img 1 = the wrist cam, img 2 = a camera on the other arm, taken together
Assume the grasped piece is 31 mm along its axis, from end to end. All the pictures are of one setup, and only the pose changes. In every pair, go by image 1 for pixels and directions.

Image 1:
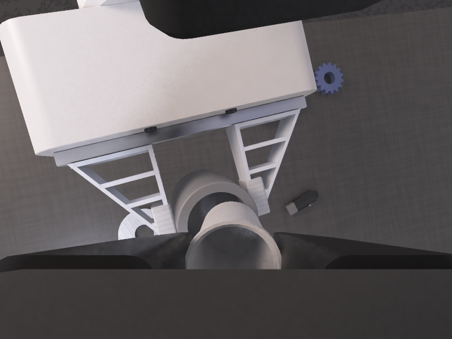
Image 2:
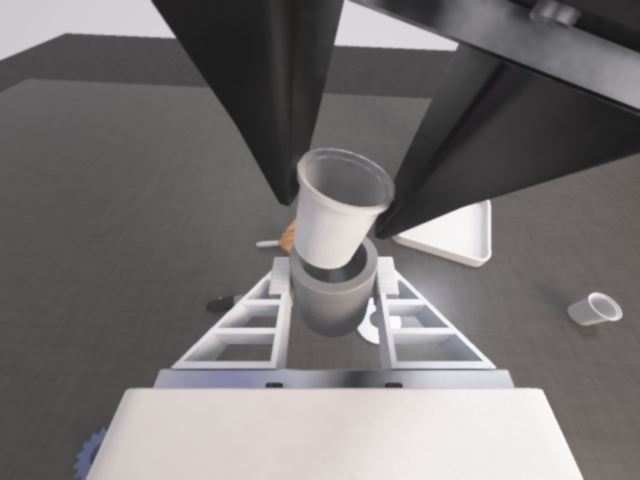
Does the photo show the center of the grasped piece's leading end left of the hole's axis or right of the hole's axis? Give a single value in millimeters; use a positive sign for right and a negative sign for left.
+4.0

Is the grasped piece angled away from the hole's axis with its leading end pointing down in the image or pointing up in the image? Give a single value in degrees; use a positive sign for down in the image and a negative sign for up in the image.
-2

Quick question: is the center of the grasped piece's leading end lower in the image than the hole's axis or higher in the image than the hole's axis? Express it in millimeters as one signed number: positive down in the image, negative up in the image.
+1.6
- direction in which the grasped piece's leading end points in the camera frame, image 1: [0.00, -0.17, 0.99]
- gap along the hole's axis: 3.7 mm

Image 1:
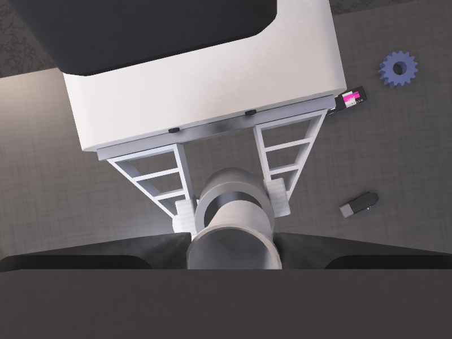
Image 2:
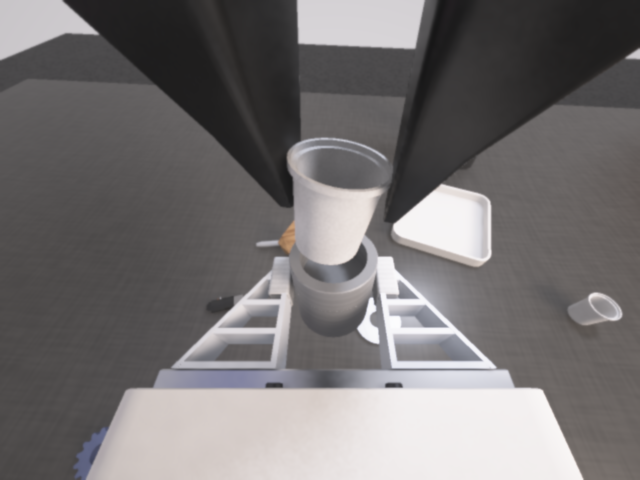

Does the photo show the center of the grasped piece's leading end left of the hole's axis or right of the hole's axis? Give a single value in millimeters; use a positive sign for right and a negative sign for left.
+2.4

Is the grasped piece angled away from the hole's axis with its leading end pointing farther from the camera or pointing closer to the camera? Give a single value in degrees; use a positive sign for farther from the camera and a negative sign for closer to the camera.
-2

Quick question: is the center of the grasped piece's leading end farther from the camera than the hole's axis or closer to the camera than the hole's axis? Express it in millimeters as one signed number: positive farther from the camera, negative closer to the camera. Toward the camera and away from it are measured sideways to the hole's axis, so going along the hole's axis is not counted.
+0.3
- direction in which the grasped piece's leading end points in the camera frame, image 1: [0.14, -0.21, 0.97]
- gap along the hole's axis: 7.7 mm

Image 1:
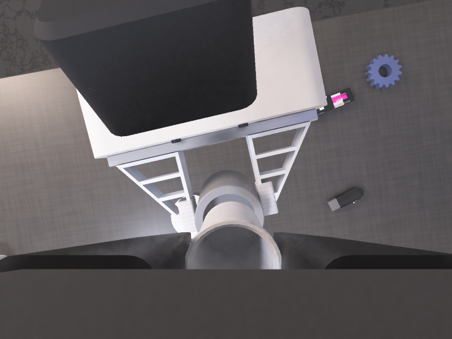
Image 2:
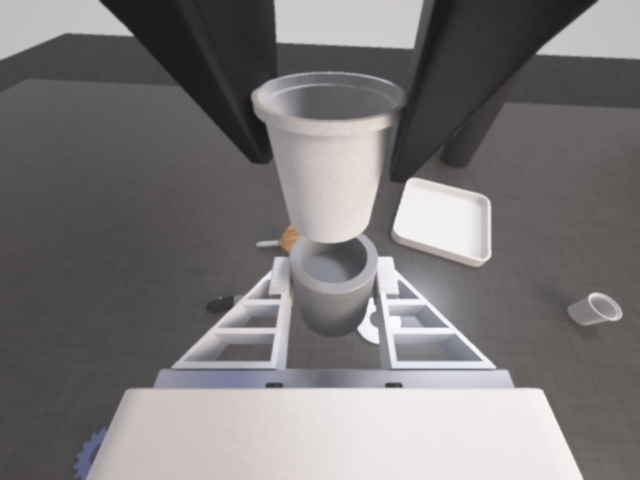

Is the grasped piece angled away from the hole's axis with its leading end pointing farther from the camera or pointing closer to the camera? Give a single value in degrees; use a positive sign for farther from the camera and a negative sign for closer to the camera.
+2

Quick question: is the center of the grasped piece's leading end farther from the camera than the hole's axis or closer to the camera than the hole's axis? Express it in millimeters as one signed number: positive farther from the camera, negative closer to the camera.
-5.9
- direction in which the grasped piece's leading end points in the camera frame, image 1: [0.00, -0.17, 0.99]
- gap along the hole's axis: 25.5 mm
